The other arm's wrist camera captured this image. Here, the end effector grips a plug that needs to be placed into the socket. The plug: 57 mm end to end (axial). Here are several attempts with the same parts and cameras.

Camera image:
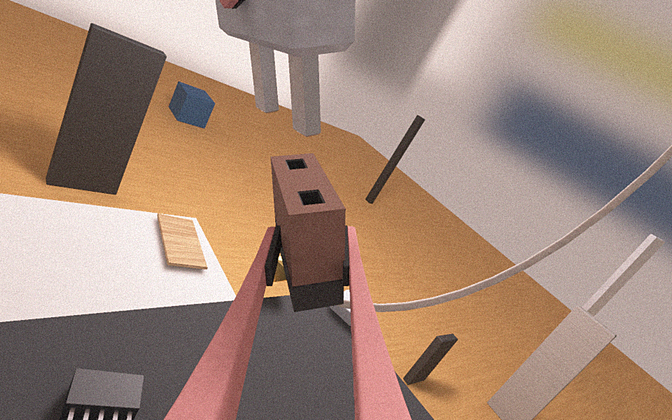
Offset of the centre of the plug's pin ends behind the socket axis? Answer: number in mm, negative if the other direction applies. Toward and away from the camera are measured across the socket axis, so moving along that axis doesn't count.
5
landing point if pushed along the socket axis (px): [288, 171]
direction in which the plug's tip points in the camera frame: [0.01, 0.86, 0.51]
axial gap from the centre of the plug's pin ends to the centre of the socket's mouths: 14 mm

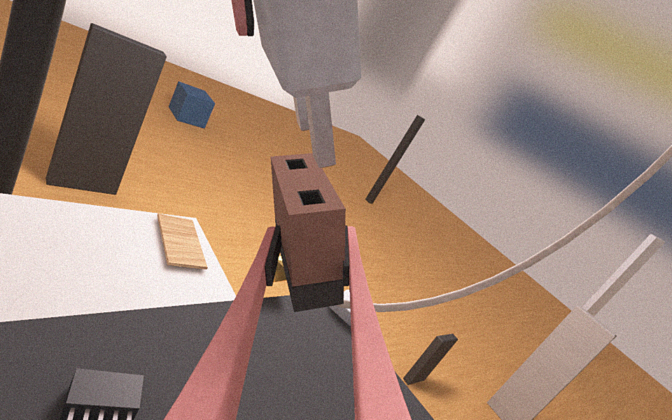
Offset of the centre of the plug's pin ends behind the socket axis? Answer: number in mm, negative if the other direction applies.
1
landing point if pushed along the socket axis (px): [315, 177]
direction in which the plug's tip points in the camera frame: [0.09, 0.82, 0.57]
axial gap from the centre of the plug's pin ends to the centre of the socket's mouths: 10 mm

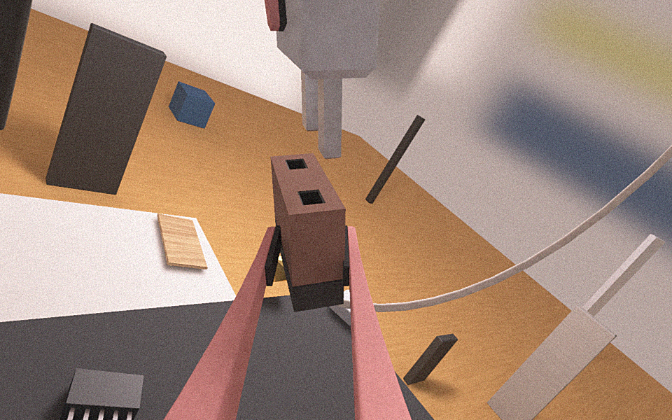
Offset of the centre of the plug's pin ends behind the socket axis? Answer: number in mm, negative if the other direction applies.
3
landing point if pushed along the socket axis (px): [320, 174]
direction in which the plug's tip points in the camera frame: [-0.01, 0.88, 0.47]
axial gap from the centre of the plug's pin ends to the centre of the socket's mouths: 9 mm

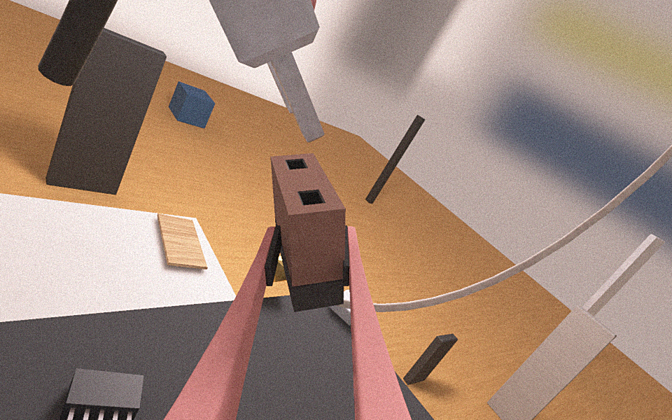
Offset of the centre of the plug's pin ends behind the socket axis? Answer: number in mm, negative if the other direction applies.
-3
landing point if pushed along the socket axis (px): [305, 184]
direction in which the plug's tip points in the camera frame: [0.33, 0.77, 0.54]
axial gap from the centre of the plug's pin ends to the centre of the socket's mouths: 16 mm

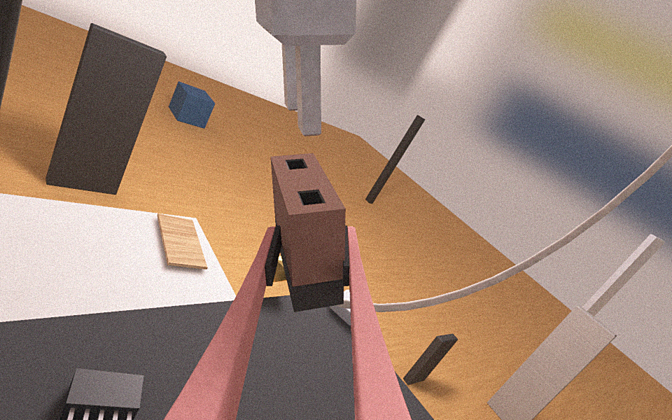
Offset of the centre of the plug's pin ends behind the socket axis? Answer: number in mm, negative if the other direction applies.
0
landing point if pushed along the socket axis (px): [302, 179]
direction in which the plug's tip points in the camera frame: [-0.01, 0.88, 0.47]
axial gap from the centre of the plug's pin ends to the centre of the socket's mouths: 16 mm

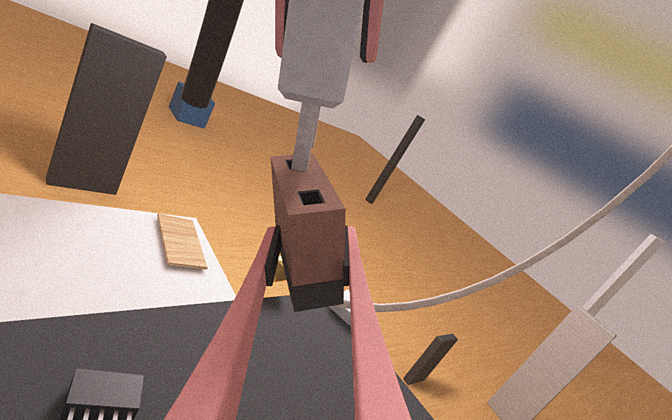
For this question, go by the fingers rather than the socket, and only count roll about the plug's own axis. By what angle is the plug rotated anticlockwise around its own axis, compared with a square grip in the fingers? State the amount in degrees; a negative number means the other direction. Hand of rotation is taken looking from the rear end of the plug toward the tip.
10
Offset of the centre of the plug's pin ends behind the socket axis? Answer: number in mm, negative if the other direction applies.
13
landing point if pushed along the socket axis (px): [304, 160]
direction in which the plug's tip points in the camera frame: [-0.20, 0.88, 0.43]
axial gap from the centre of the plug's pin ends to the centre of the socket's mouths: 2 mm
